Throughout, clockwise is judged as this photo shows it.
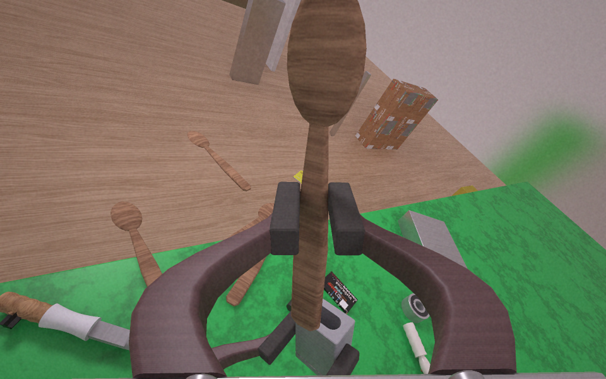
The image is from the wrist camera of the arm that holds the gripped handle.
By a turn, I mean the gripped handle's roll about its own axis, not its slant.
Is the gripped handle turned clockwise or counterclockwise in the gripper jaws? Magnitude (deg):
31.4° clockwise
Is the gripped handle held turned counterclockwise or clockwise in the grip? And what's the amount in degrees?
31.4° clockwise
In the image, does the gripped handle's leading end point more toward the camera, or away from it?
Away
